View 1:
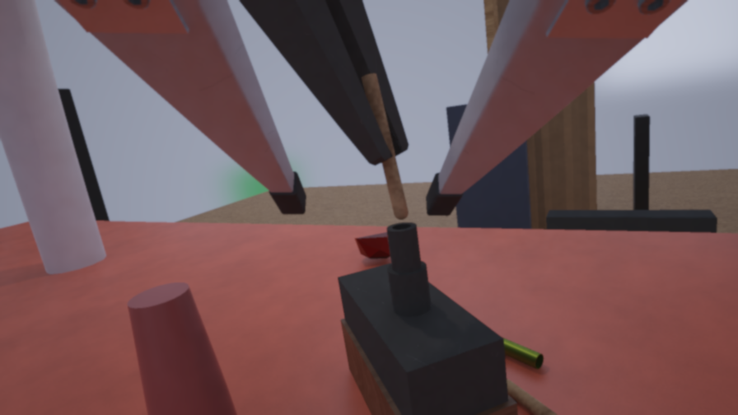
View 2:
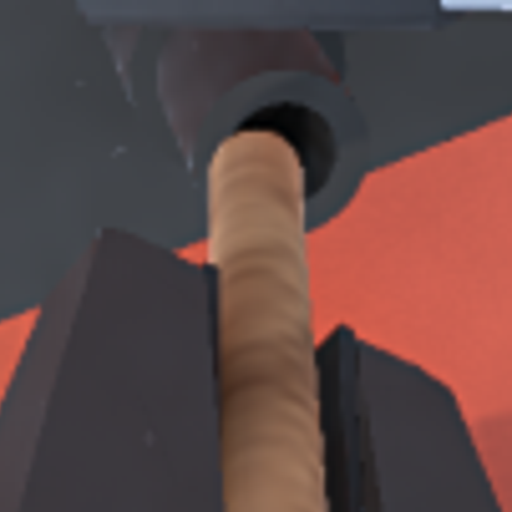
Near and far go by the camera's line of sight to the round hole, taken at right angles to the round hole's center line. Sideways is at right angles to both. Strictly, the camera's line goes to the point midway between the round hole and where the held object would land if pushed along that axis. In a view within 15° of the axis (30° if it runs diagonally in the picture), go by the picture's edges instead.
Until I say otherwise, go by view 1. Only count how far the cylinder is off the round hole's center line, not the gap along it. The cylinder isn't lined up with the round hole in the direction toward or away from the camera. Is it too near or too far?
Too far

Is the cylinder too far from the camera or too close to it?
Too far from the camera, by 2 mm.

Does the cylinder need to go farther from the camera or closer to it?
Closer to the camera, by 2 mm.

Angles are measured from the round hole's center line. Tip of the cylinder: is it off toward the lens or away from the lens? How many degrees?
Toward the lens, 9°

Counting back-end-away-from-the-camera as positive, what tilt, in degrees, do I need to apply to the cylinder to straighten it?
-9 degrees

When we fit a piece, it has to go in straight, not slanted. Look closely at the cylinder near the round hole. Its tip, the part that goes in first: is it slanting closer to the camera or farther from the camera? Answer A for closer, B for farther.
A

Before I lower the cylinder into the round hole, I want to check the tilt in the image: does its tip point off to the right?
Yes

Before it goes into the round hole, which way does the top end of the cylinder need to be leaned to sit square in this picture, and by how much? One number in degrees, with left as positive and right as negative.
-6°

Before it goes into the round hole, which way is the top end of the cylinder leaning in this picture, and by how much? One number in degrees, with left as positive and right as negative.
6°

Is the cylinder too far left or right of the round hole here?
right
